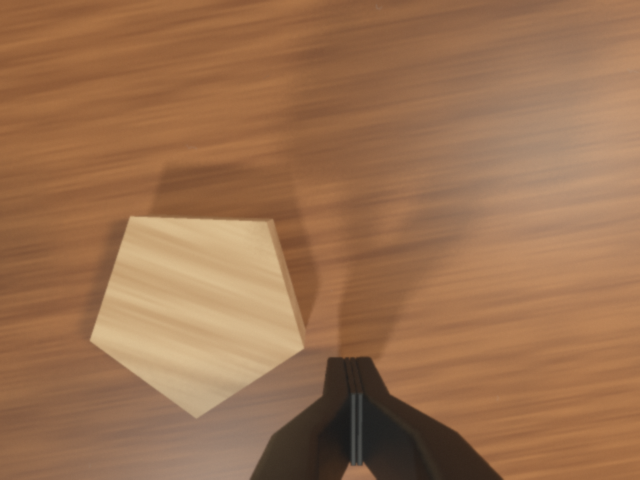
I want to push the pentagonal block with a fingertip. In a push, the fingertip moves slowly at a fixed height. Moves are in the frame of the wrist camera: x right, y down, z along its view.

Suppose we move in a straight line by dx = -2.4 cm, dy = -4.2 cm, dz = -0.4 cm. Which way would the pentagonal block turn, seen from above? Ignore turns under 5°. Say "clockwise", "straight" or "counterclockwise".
counterclockwise
